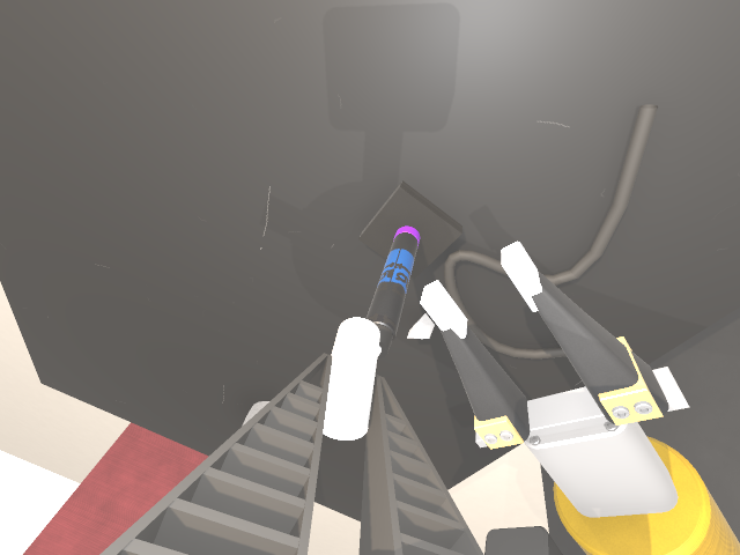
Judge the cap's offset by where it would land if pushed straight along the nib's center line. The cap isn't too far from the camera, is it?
No, it isn't.

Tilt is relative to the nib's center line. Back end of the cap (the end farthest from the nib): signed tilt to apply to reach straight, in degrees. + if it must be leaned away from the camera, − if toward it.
5°

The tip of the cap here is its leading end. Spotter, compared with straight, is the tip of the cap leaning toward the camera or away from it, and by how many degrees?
Away from the camera, 5°

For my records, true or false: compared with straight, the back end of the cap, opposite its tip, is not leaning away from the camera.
True

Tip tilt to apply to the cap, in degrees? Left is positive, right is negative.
-6°

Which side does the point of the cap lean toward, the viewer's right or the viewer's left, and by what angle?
The viewer's left, 6°

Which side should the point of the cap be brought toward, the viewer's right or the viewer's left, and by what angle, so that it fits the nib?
The viewer's right, 6°

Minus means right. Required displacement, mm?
-7.6 mm

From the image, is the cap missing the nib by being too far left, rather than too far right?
Yes

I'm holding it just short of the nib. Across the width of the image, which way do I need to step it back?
To the right.
